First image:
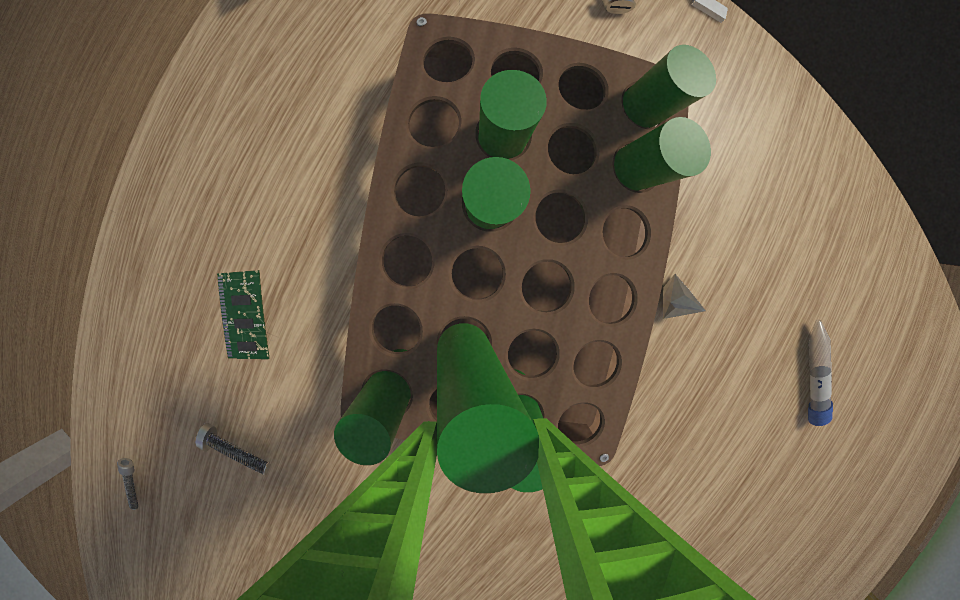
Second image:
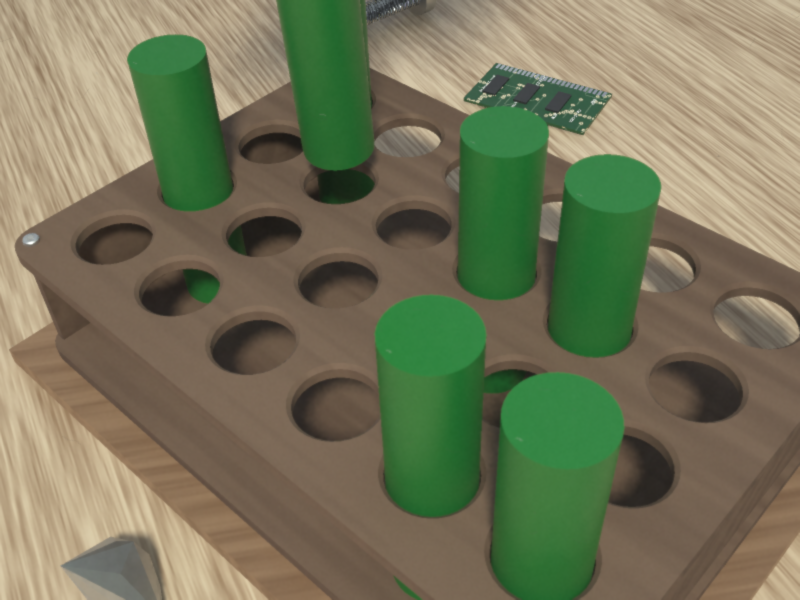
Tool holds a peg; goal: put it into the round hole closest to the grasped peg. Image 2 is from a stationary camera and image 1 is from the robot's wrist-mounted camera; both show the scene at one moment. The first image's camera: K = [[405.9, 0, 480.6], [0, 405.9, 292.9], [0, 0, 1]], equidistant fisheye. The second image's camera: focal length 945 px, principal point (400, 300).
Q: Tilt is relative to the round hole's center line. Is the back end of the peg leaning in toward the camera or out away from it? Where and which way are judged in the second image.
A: toward

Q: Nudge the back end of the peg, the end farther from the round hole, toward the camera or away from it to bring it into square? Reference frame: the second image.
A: Away from it

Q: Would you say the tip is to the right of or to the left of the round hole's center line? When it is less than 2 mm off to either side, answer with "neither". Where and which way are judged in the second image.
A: neither

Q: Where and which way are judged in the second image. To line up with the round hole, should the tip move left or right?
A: Left

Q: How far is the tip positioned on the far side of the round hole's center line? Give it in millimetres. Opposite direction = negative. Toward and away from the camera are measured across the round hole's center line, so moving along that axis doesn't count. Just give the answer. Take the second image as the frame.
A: -0.6
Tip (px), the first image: (463, 349)
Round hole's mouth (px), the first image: (464, 343)
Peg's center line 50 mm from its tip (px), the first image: (474, 394)
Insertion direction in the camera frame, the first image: [-0.02, -0.13, 0.99]
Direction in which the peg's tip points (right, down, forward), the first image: [-0.10, -0.11, 0.99]
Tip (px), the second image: (338, 146)
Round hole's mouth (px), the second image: (339, 179)
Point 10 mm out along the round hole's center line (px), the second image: (336, 151)
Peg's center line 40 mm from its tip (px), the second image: (321, 23)
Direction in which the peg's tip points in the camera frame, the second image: [0.06, 0.65, 0.76]
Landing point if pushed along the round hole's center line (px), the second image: (342, 180)
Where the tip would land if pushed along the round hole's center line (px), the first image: (464, 341)
